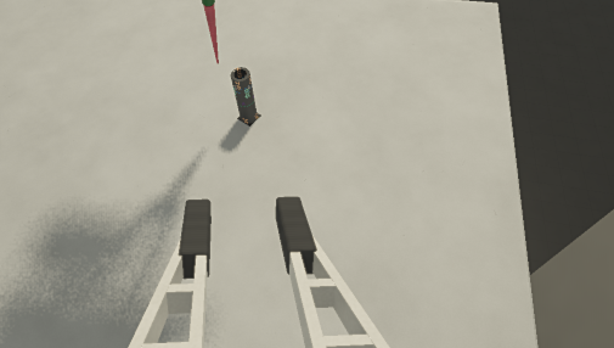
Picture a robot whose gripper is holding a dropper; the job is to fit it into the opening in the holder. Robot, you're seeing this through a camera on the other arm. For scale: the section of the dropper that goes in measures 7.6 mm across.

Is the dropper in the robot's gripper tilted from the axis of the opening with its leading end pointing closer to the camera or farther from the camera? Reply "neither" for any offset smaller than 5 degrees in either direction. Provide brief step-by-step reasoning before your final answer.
Leading end at (217, 63)
50 mm back along its center line: (209, 7)
If it were straight, that would be at (204, 10)
The difference has a component of 2.5 px farther from the camera
At about 0.99 px/mm, that's 2.5 / 0.99 = 2.5 mm
Its back end leans asin(2.5 / 50) = 3° that way, so its leading end points closer to the camera
Answer: neither
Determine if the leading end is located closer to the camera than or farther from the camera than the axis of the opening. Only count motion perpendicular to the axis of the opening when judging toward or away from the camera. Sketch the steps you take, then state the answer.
Leading end at (217, 63), opening at (240, 74)
Gap along the axis ≈ 11.4 mm
Pushed straight in, it lands at (220, 73)
Its miss has a component of 5.3 px farther from the camera
Scale that way ≈ 0.95 px/mm
Offset = 5.3 / 0.95 = 5.6 mm
Answer: farther
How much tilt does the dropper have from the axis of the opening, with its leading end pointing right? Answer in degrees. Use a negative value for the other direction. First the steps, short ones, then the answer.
Leading end at (217, 63)
50 mm back along its center line: (209, 7)
If it were straight, that would be at (204, 10)
The difference has a component of 5.7 px right
At about 1.5 px/mm, that's 5.7 / 1.5 = 3.8 mm
Its back end leans asin(3.8 / 50) = 4° that way, so its leading end points left
Answer: -4
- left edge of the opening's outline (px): (233, 75)
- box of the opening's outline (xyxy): [233, 69, 246, 79]
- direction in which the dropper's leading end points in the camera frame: [0.07, 0.58, 0.81]
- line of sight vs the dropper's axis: 48 degrees
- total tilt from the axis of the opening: 5 degrees
